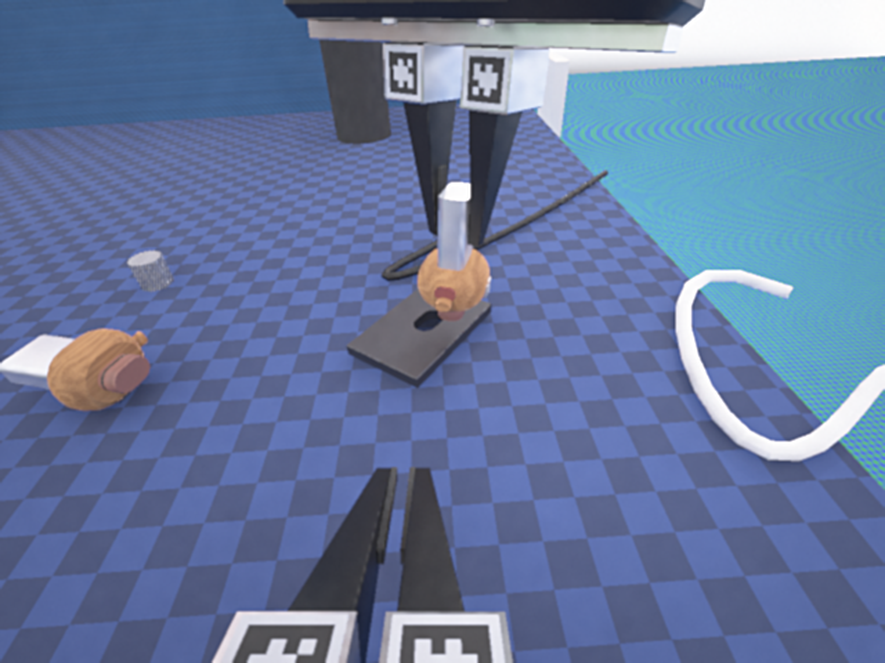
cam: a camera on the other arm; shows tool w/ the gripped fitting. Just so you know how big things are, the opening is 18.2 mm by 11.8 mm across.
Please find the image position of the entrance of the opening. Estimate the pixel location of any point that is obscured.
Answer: (429, 320)
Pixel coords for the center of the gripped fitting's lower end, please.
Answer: (452, 311)
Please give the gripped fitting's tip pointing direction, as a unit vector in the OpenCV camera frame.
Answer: [-0.03, 0.83, 0.56]
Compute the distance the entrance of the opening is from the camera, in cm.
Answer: 21.2 cm
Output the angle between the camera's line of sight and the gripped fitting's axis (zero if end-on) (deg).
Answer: 58.8
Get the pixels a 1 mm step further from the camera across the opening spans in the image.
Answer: 1.2
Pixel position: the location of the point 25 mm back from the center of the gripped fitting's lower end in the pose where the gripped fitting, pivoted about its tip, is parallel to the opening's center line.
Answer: (450, 264)
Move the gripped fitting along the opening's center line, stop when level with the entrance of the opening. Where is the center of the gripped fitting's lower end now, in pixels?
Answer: (453, 330)
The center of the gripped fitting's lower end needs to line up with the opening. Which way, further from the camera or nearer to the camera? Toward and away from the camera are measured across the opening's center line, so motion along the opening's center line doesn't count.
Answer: Further
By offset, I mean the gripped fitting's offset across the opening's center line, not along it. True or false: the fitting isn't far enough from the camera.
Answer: True
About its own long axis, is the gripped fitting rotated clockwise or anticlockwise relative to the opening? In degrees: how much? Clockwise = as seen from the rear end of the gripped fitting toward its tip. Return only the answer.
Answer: 20.9° anticlockwise
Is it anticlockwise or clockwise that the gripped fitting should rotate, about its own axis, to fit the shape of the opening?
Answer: Clockwise
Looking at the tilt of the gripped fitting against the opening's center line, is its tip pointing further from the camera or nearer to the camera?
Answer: Nearer
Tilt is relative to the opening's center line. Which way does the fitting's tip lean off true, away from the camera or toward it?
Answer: Toward
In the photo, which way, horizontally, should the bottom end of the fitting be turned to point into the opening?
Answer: Right
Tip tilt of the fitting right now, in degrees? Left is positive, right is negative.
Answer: +4.5°
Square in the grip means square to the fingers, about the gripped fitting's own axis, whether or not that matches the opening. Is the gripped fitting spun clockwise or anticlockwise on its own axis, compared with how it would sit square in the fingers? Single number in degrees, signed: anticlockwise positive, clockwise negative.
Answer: 20.9
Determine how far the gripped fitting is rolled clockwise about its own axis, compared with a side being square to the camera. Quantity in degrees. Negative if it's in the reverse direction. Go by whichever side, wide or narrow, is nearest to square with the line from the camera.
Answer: 11.0
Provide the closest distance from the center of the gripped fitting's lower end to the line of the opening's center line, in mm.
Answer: 14.3
